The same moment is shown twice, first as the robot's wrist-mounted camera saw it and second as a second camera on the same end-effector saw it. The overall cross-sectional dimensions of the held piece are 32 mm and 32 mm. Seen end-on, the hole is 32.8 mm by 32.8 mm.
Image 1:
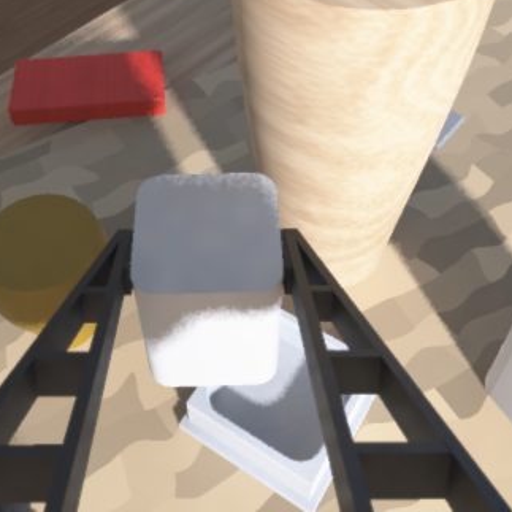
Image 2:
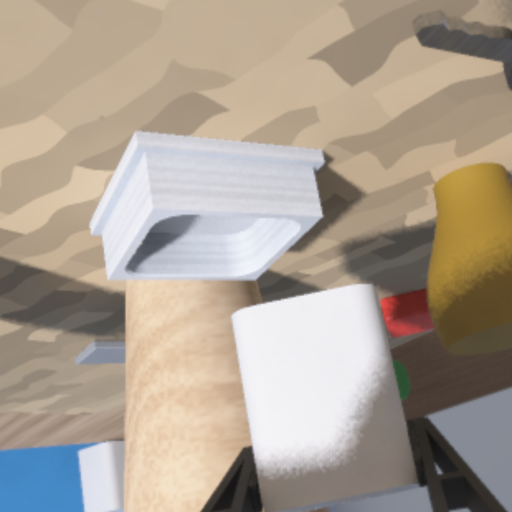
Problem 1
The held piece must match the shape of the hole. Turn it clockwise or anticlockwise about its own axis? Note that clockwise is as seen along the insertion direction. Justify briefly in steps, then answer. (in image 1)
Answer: Across its leading end, its midline runs from (151, 328) to (274, 324)
Matched to the hole, that would run from (163, 297) to (266, 357)
So it's rolled about 34° anticlockwise
Final answer: Clockwise
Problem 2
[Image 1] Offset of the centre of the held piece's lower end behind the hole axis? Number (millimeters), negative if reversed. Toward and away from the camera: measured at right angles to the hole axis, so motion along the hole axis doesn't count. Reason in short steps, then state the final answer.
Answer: Image 1: leading end at (213, 326), hole at (284, 382)
Image 2: leading end at (309, 315), hole at (211, 249)
Let g be the gap along the axis, d the offset away from image 1's camera, and s the offset to the right in image 1
s ≈ -18.8 mm
In image 1 it looks 11.7 mm out along the axis: 0.43 g + 0.9 d + 0.09 s = 11.7
In image 2 it looks 18.1 mm out along the axis: 0.93 g + 0.37 d + 0.05 s = 18.1
Solving: g = 18.0 mm, d = 6.3 mm
Final answer: 6.3
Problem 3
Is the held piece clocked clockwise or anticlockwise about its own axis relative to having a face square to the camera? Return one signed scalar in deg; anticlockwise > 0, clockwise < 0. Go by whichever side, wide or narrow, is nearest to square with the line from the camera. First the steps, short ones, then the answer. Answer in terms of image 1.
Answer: Across its leading end, its midline runs from (151, 328) to (274, 324)
Square to the camera, that would run from (151, 331) to (274, 321)
So it's rolled about 3° clockwise
Final answer: -3
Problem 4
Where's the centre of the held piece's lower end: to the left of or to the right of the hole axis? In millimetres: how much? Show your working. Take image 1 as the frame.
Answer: Leading end at (213, 326), hole at (284, 382)
Gap along the axis ≈ 18.0 mm
Pushed straight in, it lands at (215, 359)
Its miss has a component of 68.6 px to the left
Scale that way ≈ 3.64 px/mm
Offset = 68.6 / 3.64 = 18.8 mm
Final answer: 18.8 mm left
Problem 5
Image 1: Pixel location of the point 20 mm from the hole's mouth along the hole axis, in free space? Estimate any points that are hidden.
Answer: (286, 346)
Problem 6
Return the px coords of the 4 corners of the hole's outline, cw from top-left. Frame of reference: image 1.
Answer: (263, 308), (365, 365), (308, 469), (199, 399)
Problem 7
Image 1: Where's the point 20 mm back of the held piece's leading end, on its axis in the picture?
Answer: (210, 284)
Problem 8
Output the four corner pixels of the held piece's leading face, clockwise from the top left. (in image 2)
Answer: (225, 311), (375, 280), (380, 318), (255, 345)
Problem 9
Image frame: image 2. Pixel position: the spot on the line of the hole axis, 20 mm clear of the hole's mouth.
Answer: (225, 332)
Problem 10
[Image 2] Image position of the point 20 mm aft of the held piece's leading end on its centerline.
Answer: (326, 400)
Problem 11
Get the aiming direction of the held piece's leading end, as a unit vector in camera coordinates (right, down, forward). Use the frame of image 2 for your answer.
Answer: [-0.19, -0.95, 0.25]
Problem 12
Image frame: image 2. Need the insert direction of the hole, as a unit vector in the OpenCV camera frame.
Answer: [-0.19, -0.95, 0.25]
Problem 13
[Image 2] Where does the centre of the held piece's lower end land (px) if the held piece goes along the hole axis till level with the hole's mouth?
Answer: (295, 243)
